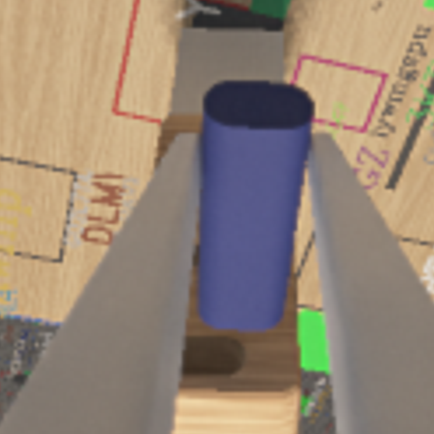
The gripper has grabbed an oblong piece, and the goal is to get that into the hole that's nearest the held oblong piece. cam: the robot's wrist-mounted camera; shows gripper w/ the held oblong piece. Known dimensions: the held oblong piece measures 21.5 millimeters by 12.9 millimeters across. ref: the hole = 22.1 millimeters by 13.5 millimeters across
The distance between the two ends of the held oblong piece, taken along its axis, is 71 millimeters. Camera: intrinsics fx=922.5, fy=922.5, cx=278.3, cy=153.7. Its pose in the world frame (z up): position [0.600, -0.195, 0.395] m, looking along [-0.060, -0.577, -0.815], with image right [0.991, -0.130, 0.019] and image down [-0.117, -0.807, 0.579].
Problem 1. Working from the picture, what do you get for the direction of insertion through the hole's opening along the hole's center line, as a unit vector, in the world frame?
[-0.17, -0.98, 0.00]
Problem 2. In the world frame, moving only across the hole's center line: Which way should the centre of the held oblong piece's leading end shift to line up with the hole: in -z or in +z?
+z
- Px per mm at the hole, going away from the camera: 3.0
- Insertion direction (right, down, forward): [-0.04, 0.81, 0.58]
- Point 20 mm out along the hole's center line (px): (202, 297)
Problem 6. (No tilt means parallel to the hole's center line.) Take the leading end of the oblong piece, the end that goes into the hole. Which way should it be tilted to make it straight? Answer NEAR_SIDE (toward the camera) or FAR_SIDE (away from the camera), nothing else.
NEAR_SIDE
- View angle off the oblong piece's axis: 32°
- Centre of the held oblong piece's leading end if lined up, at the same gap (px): (203, 321)
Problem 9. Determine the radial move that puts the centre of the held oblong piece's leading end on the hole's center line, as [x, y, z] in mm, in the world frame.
[-9.1, 1.6, 5.2]
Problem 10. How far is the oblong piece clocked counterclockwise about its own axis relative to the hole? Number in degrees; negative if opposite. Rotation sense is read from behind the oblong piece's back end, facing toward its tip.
0
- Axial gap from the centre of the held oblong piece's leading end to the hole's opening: 12 mm
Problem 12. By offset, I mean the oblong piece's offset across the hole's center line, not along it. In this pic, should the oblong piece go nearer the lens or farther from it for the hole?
Nearer
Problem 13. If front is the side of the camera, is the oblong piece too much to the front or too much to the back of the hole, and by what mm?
Too much to the back, 5 mm.
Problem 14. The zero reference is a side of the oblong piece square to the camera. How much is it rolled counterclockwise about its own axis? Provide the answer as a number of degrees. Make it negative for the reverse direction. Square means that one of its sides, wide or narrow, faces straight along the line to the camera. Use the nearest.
3
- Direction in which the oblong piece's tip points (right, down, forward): [-0.08, 0.66, 0.74]
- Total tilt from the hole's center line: 13°
